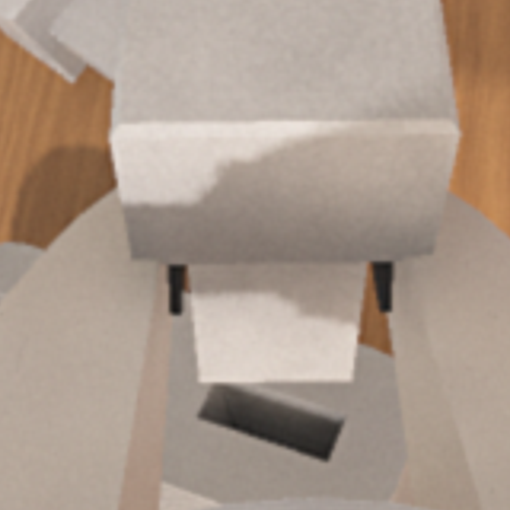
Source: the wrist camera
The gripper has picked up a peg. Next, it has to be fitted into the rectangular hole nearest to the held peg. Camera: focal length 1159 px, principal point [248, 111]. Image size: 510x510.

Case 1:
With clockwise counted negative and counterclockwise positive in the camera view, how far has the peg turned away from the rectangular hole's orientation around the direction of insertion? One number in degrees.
+24°
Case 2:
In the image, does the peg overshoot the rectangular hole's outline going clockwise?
No.
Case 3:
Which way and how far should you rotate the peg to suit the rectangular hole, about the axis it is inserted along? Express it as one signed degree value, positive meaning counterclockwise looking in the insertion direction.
-24°
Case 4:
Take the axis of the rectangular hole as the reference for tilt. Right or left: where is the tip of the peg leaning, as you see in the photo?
left
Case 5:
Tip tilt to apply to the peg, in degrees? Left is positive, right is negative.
-7°
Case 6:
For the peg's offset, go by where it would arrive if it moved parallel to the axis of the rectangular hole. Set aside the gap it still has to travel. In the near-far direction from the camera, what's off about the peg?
It's too far from the camera.
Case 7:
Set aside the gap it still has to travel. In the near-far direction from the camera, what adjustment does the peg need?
Move it nearer the camera.
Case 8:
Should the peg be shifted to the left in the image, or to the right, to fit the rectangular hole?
It should be shifted to the left.
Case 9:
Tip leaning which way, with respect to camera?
Away from the camera.
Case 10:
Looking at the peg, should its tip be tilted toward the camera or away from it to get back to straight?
toward
